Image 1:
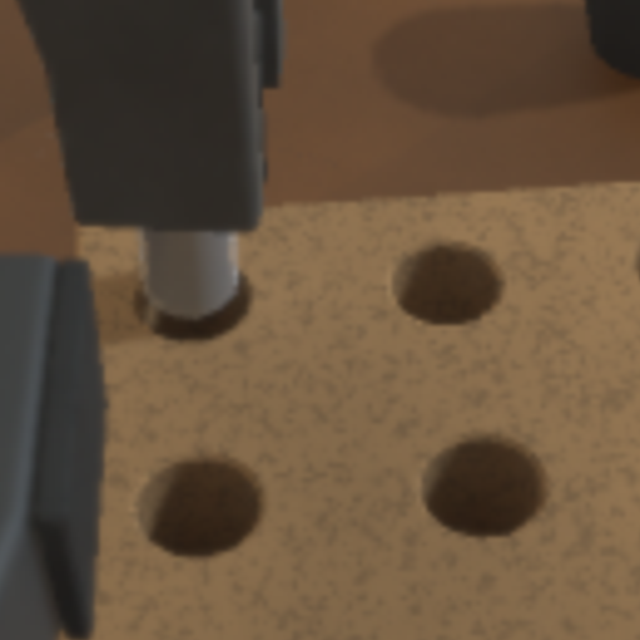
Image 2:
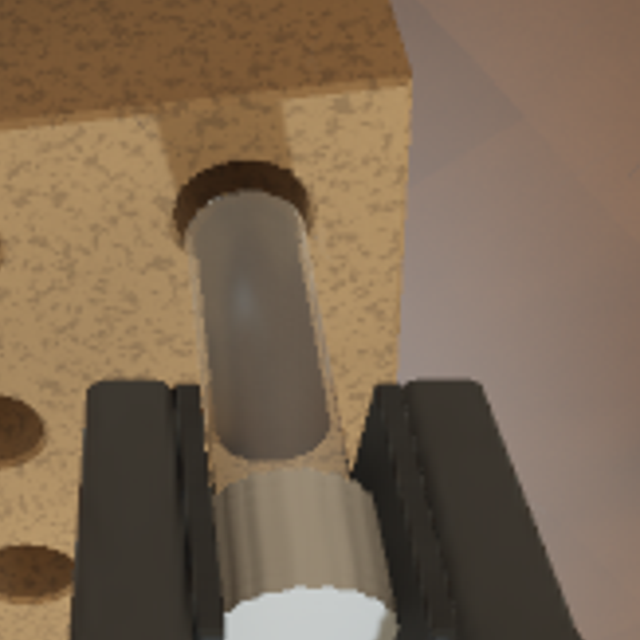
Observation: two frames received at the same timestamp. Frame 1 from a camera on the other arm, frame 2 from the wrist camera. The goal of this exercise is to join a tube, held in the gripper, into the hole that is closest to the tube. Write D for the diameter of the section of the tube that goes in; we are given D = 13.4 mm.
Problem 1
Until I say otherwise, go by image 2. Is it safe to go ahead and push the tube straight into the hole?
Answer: Yes. It's lined up and straight, so slide it straight in.
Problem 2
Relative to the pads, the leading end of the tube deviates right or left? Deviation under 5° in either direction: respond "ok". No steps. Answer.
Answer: ok
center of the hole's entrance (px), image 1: (192, 297)
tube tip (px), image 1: (190, 286)
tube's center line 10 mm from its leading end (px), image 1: (186, 237)
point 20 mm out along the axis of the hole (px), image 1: (182, 197)
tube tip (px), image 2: (244, 228)
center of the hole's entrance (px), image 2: (241, 215)
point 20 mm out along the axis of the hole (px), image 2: (261, 347)
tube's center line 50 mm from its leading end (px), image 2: (302, 627)
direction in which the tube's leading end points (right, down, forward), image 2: [0.00, -0.70, 0.72]
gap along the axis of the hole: 2 mm
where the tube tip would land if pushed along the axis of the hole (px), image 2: (242, 214)
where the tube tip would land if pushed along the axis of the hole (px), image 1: (191, 297)
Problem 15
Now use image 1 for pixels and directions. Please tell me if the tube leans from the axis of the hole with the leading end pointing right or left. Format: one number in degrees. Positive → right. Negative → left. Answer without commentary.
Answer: 0
